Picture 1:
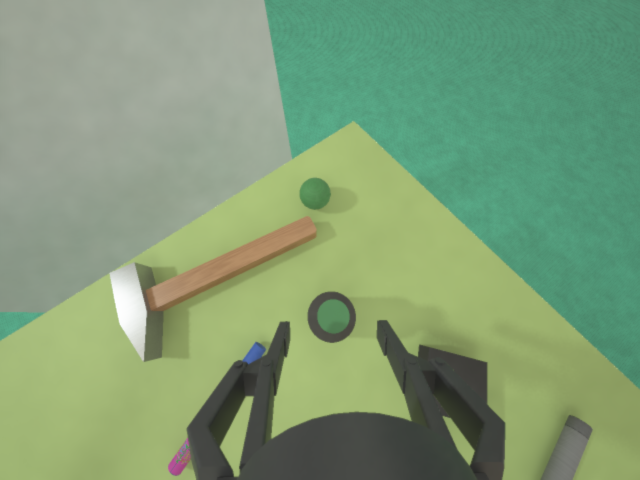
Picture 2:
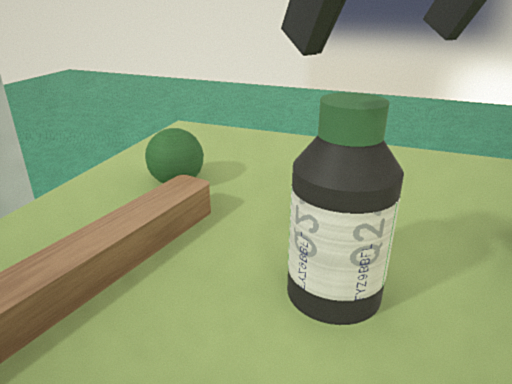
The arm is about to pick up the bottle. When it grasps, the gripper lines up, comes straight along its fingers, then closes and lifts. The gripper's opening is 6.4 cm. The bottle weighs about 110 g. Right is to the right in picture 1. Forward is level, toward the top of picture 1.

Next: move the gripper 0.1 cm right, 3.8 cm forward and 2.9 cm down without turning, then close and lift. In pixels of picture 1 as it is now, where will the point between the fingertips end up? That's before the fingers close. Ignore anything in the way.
(331, 283)

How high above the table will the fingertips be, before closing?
9.8 cm

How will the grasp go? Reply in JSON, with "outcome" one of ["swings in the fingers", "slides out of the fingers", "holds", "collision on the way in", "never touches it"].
{"outcome": "never touches it"}

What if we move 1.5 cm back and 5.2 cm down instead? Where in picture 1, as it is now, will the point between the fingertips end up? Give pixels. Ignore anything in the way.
(330, 344)

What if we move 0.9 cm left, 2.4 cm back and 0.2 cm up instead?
(322, 366)

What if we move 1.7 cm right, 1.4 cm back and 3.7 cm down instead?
(350, 345)

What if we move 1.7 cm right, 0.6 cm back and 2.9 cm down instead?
(352, 335)

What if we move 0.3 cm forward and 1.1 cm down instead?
(332, 324)

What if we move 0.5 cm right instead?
(339, 329)

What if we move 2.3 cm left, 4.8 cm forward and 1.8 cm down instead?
(305, 269)

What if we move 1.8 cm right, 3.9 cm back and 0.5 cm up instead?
(362, 392)
